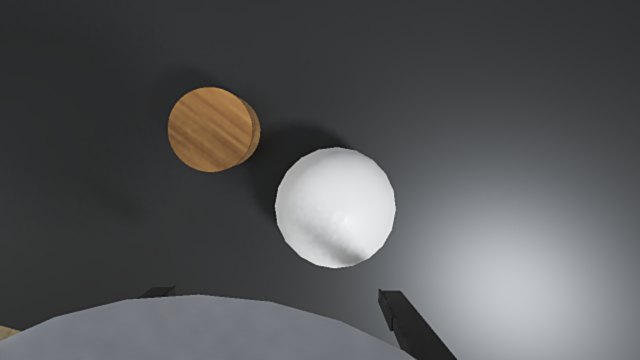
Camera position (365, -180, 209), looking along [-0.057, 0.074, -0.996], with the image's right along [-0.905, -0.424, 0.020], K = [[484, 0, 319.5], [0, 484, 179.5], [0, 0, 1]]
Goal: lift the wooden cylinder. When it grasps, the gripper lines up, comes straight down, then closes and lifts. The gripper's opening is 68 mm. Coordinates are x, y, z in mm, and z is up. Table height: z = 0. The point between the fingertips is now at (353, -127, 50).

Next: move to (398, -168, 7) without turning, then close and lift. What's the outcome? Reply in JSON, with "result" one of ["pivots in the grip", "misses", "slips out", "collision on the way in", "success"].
{"result": "success"}
